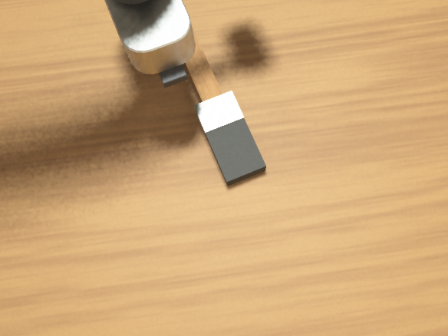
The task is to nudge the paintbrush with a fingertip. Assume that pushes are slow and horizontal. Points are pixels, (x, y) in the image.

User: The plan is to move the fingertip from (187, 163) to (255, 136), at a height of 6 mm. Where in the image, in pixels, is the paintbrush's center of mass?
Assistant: (211, 96)

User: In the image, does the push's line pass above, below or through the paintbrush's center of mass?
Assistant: Below it

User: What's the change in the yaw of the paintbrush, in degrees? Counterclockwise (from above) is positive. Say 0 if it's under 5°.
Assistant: 26
